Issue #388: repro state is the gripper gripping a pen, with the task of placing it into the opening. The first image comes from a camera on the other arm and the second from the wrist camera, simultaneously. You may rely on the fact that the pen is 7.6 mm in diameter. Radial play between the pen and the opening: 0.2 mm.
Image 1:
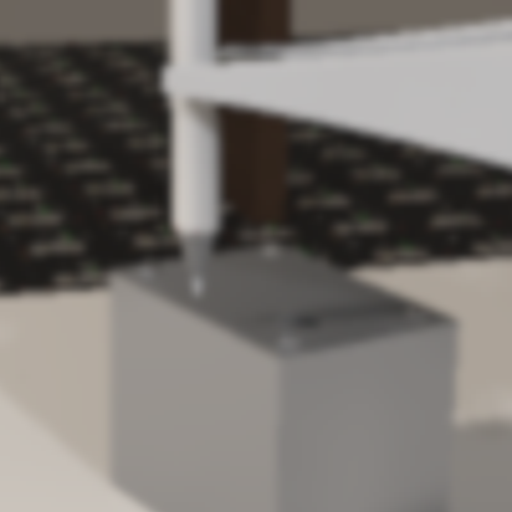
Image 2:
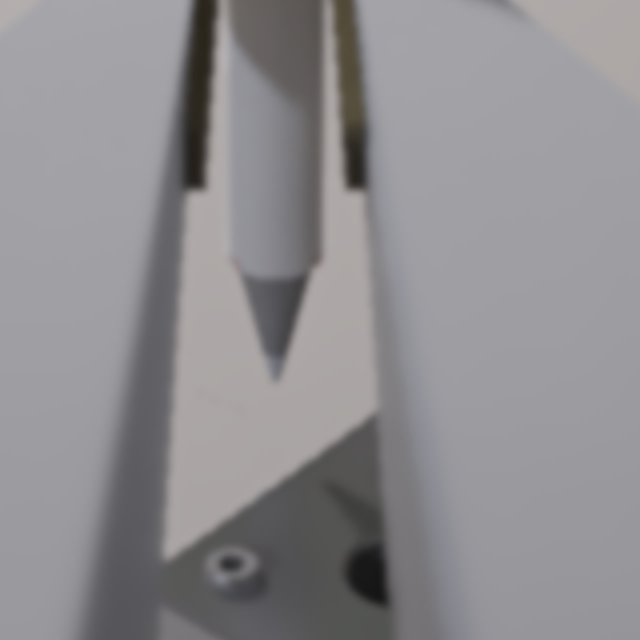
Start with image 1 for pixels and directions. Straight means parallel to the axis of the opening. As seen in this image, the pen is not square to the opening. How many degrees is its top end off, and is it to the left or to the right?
2 degrees, to the left

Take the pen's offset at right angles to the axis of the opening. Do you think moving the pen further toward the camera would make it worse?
Yes

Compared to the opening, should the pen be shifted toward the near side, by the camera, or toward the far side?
Toward the far side, 5 mm.

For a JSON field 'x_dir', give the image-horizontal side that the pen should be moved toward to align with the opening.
right
